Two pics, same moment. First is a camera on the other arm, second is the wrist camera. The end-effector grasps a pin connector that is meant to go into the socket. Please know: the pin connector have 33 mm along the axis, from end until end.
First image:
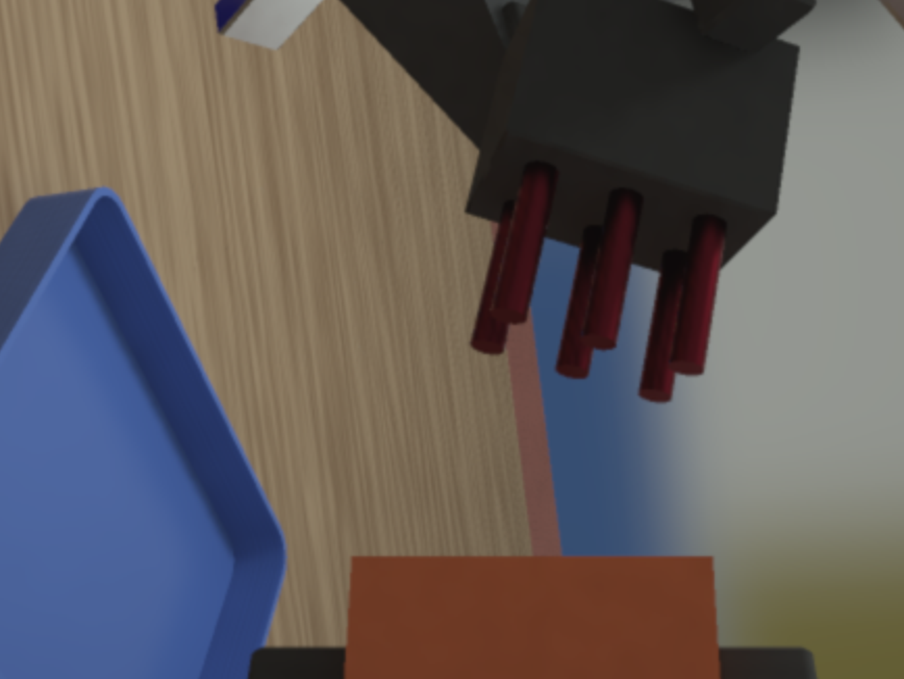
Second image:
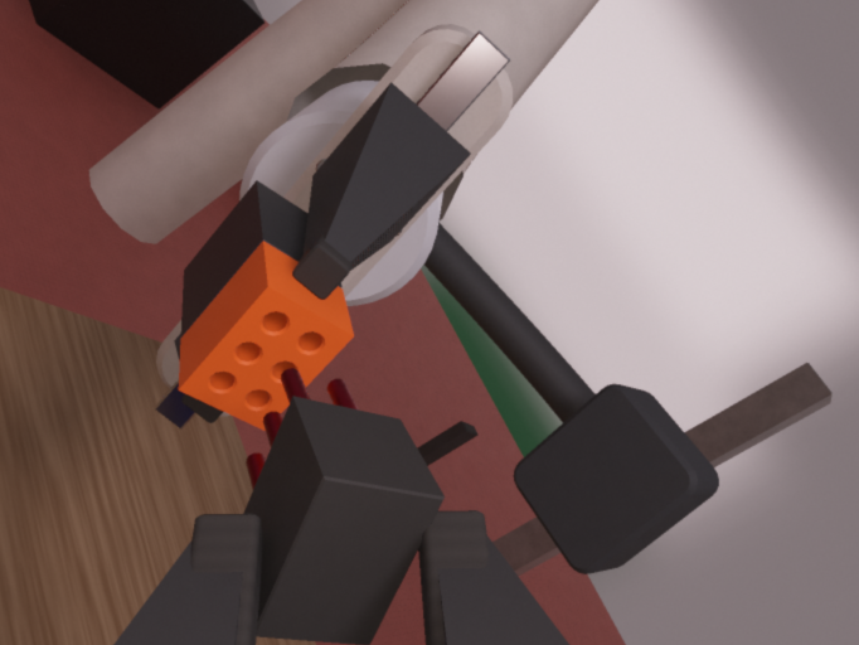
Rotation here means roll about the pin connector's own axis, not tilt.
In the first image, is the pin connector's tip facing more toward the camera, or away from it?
Toward

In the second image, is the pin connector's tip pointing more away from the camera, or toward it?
Away

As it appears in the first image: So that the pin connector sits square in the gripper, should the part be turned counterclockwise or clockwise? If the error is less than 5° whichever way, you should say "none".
Clockwise

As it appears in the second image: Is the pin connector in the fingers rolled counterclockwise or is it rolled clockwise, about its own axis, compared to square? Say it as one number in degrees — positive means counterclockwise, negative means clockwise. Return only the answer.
-23
